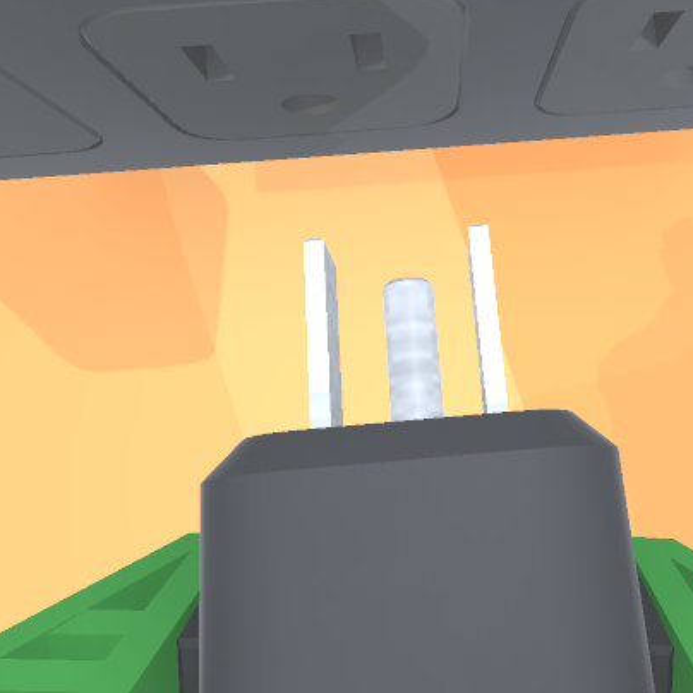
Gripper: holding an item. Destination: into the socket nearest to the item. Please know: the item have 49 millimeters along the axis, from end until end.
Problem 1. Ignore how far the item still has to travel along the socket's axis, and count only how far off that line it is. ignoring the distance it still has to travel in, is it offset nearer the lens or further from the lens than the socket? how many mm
further from the lens, 1.6 mm
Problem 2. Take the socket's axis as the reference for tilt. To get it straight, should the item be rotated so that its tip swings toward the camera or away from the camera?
Toward the camera
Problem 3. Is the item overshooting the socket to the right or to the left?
right
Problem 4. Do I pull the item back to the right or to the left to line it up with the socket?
left
